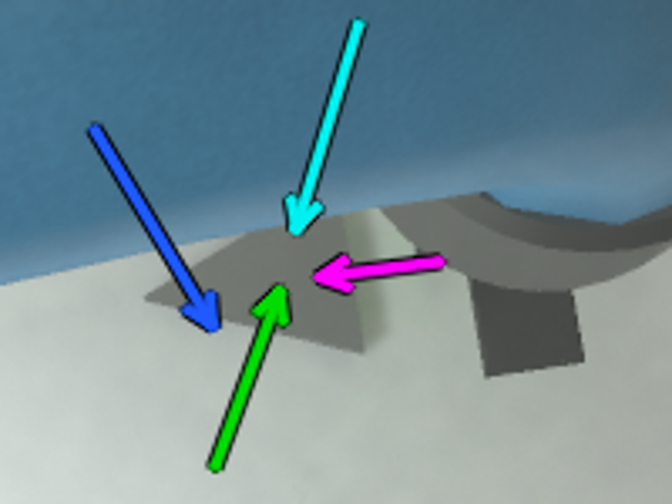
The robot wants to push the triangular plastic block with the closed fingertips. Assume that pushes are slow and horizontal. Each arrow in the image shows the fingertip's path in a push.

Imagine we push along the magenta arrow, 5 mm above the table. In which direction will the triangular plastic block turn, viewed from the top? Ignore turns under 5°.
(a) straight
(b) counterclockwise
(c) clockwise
a
